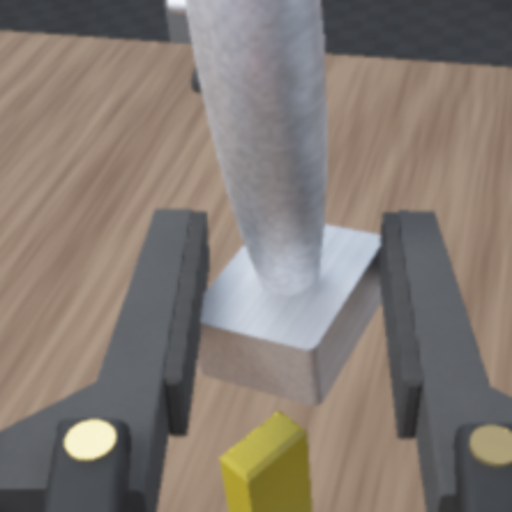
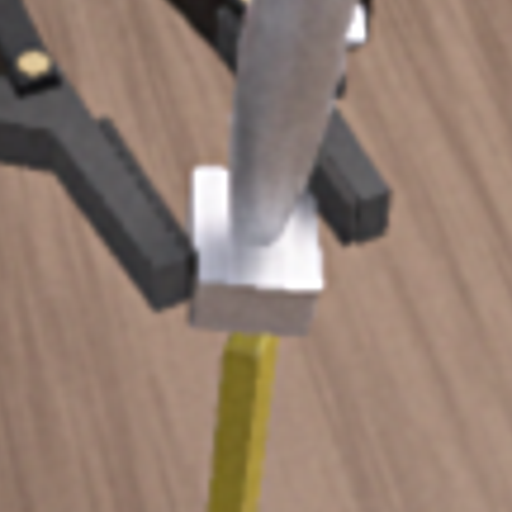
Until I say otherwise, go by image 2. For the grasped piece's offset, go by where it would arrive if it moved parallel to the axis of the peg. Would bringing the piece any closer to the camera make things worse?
Yes
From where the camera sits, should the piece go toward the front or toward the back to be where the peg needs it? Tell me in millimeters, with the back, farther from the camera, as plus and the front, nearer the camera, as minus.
+7.6 mm
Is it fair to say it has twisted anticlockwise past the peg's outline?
Yes
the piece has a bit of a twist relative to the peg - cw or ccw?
ccw
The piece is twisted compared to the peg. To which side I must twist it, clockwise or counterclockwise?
Clockwise
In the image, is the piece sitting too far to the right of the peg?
No
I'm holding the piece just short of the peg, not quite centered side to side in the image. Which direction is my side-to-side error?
Leftward.
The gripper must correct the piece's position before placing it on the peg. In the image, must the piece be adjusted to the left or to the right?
To the right
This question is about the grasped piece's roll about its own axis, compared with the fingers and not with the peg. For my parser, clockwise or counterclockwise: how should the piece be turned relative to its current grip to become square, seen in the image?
counterclockwise
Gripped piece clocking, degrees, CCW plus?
-25°
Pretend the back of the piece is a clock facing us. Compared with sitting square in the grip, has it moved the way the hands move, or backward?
It has moved the way the hands move, 25°.
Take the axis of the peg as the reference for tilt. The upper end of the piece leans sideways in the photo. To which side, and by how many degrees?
Right, 4°
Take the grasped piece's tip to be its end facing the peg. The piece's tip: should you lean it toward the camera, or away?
toward
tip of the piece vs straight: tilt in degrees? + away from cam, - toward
+2°
